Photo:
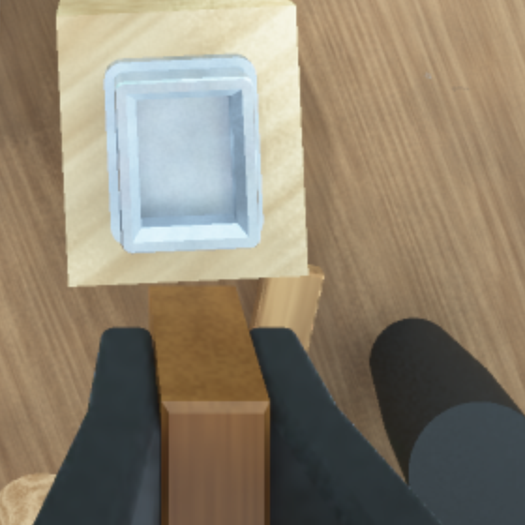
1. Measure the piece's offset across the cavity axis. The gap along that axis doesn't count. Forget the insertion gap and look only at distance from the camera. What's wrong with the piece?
Too far from the camera.

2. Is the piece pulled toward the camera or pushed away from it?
pushed

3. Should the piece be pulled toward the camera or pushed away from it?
pulled

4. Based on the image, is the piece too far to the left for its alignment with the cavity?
Yes

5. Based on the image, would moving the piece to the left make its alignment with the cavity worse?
Yes

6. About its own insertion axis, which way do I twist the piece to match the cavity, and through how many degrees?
Counterclockwise, through 3 degrees.

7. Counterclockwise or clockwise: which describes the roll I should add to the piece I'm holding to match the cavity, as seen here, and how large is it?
Counterclockwise, 3°.

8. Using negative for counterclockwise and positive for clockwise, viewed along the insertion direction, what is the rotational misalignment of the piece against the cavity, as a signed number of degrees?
+3°
